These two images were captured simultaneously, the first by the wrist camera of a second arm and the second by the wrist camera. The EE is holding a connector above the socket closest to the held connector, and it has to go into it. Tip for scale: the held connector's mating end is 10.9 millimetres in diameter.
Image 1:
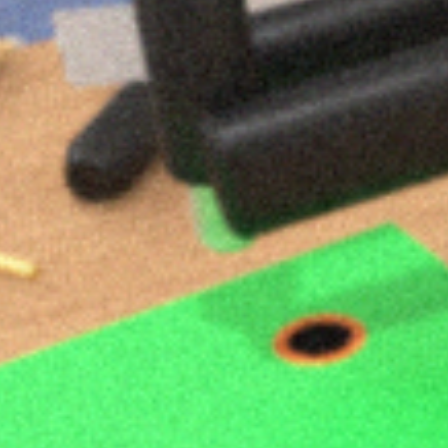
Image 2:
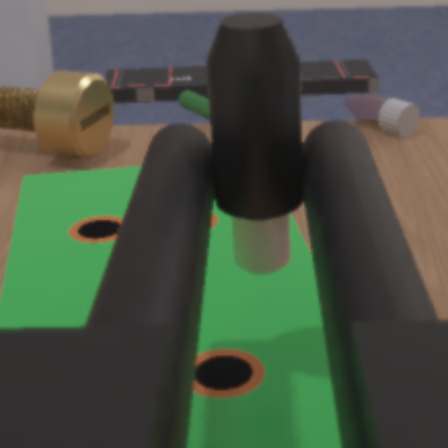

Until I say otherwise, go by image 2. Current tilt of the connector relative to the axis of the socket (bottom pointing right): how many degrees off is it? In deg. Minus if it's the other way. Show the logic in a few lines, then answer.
Bottom at (262, 265)
30 mm back along its center line: (255, 119)
If it were straight, that would be at (259, 118)
The difference has a component of 4.0 px left
At about 5.51 px/mm, that's 4.0 / 5.51 = 0.7 mm
Its tail end leans asin(0.7 / 30) = 1° that way, so its bottom points right
So: 1
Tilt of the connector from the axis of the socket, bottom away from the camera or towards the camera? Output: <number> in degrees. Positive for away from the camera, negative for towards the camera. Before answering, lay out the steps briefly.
Bottom at (262, 265)
30 mm back along its center line: (255, 119)
If it were straight, that would be at (259, 118)
The difference has a component of 1.4 px towards the camera
At about 1.8 px/mm, that's 1.4 / 1.8 = 0.8 mm
Its tail end leans asin(0.8 / 30) = 2° that way, so its bottom points away from the camera
So: 2
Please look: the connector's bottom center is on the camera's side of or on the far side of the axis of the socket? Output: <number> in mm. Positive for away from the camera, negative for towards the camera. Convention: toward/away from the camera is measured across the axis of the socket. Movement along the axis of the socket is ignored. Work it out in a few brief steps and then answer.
Image 2: bottom at (262, 265), socket at (223, 372)
Image 1: bottom at (231, 240), socket at (319, 339)
Let g be the gap along the axis, d the offset away from image 2's camera, and s the offset to the right in image 2
s ≈ 8.1 mm
In image 2 it looks 19.6 mm out along the axis: 0.82 g + 0.57 d - 0.02 s = 19.6
In image 1 it looks -11.2 mm across the axis (right is positive): -0.97 d - 0.25 s = -11.2
Solving: g = 17.5 mm, d = 9.5 mm
So: 9.5
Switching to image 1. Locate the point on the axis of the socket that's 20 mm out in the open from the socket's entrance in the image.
(300, 232)
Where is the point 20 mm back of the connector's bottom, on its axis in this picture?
(211, 126)
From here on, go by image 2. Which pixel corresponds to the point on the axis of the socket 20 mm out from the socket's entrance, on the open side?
(219, 278)
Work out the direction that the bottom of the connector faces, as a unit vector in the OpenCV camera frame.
[0.05, 0.93, 0.36]
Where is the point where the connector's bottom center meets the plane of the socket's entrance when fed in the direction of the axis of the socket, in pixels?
(264, 343)
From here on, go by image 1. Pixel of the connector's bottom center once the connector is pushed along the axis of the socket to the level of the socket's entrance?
(250, 332)
